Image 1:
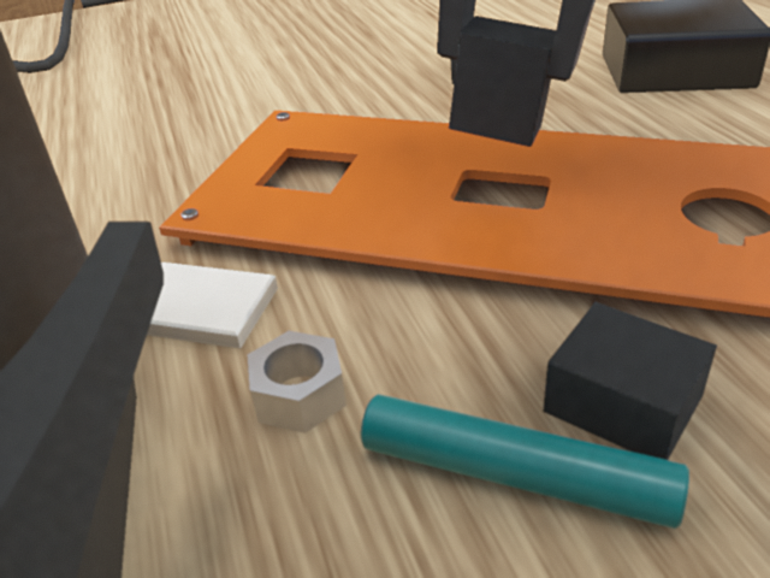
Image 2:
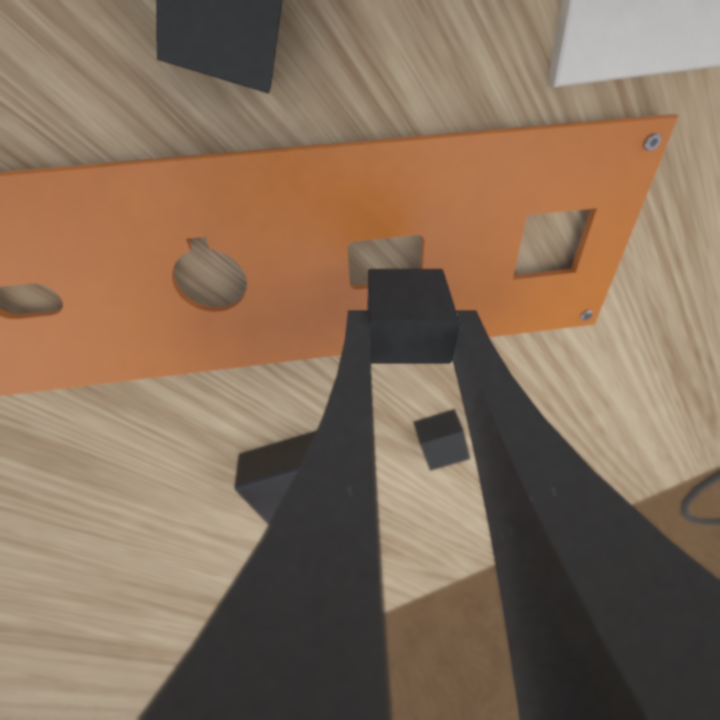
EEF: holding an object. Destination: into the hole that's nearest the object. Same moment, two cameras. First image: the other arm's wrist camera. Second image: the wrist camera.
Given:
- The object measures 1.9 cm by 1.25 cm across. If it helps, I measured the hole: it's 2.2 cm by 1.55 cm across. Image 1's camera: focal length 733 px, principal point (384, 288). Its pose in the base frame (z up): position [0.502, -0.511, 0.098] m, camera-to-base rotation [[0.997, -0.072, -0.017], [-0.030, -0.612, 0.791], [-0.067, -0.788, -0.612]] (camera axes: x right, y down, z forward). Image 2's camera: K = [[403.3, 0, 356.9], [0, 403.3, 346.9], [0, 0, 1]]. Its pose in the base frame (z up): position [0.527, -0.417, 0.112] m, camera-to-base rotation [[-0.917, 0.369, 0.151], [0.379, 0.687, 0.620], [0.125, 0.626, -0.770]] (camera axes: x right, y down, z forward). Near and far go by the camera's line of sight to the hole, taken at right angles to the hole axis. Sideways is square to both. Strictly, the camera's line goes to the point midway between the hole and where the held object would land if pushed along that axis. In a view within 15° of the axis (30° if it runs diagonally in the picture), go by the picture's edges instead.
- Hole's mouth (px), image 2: (386, 263)
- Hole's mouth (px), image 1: (501, 188)
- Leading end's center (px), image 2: (404, 289)
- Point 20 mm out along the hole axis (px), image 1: (504, 110)
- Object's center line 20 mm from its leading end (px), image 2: (411, 339)
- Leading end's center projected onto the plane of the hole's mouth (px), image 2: (392, 261)
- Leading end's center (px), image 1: (495, 126)
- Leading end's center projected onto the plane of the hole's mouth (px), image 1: (493, 189)
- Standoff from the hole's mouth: 16.1 mm
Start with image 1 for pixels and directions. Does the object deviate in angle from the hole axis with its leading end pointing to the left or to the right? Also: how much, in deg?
Left, 7.4°
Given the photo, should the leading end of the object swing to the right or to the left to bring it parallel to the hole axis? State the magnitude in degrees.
Right, 7.4°
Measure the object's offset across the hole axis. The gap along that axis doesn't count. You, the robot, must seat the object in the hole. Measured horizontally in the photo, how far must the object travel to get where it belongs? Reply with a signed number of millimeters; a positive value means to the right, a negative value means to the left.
+1.8 mm
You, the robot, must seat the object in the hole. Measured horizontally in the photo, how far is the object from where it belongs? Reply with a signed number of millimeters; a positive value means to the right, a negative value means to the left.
-1.8 mm
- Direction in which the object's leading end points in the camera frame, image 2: [0.00, -0.66, 0.75]
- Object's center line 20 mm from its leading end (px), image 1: (510, 38)
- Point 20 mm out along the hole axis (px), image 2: (400, 300)
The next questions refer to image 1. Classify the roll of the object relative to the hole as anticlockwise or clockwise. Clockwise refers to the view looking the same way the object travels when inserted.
Clockwise
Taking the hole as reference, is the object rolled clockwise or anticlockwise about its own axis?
Clockwise
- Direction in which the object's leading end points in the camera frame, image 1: [-0.06, 0.78, 0.62]
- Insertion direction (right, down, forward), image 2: [-0.12, -0.63, 0.77]
